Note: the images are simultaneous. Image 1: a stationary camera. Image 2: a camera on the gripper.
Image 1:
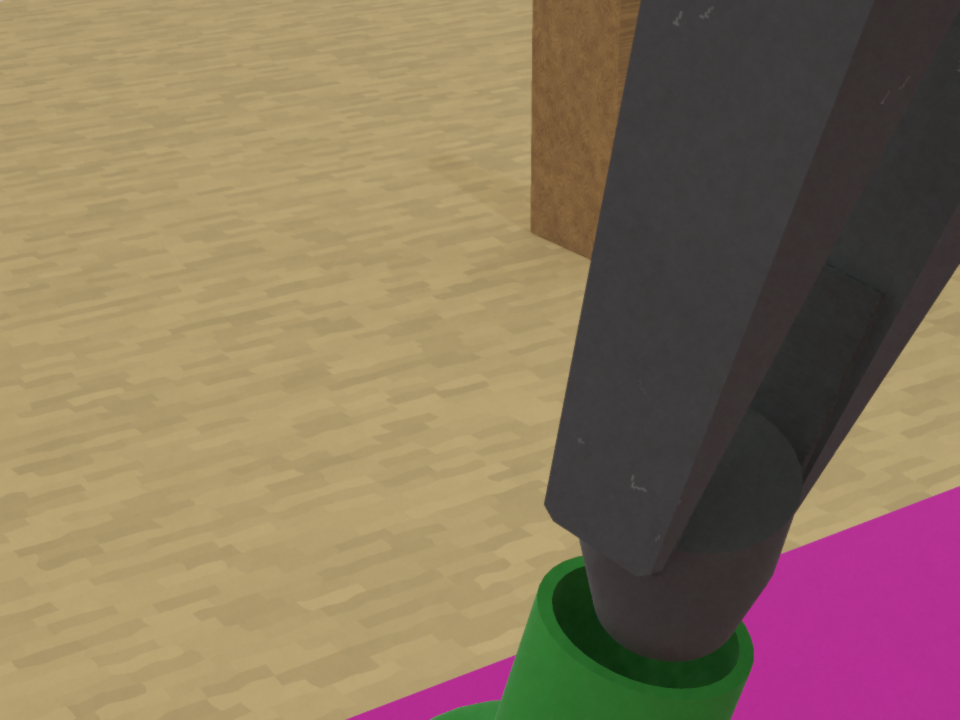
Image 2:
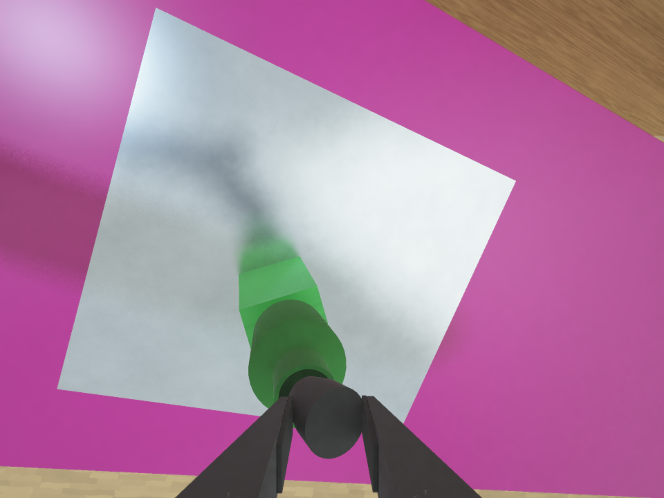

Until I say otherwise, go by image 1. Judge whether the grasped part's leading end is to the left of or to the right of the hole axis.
right

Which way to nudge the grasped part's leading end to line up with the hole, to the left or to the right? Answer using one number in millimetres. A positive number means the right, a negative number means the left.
-1.6

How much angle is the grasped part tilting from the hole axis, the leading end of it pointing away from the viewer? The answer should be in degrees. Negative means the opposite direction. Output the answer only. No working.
+17.6

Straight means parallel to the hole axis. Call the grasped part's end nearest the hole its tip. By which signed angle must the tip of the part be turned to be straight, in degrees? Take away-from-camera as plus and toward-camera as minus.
-17.6°

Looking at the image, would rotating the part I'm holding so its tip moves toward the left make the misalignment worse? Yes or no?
No

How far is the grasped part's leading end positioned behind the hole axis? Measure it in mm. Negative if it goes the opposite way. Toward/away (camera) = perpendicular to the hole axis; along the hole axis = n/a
-0.6

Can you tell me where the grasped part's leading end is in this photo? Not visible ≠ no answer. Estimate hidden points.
x=666, y=602

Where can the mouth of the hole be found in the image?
x=645, y=623

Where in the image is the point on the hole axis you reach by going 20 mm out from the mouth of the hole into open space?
x=688, y=507

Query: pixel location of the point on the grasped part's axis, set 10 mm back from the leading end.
x=675, y=555

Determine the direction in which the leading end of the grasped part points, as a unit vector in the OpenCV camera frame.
[-0.05, 0.72, 0.70]

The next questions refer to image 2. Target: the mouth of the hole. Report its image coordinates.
x=306, y=397

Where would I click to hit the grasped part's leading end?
x=307, y=397

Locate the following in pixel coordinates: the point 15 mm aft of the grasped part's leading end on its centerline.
x=322, y=410

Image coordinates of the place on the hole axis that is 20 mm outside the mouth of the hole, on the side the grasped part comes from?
x=312, y=416

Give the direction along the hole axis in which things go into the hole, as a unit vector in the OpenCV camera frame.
[-0.19, -0.01, 0.98]

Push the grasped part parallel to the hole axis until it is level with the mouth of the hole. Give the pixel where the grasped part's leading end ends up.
x=306, y=393

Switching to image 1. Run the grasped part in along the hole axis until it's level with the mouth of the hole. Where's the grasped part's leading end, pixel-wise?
x=655, y=629
